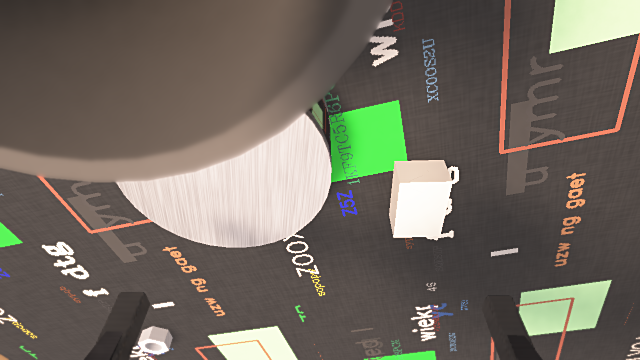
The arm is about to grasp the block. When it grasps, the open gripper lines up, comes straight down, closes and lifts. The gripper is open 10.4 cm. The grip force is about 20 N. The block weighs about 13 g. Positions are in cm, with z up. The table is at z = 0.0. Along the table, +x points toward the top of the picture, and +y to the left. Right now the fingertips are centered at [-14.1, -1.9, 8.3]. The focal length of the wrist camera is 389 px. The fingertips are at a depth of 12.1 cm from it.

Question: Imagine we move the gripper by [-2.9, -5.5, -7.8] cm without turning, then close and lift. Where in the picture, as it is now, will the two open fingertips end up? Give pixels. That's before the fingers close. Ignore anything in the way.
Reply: [323, 199] and [525, 201]

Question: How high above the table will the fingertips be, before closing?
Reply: 0.5 cm

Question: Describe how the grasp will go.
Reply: It's held firmly, and lifts cleanly.

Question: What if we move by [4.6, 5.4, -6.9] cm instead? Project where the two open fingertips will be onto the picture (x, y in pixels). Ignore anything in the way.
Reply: [35, 65] and [313, 69]

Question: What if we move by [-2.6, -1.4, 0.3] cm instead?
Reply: [206, 348] and [504, 351]
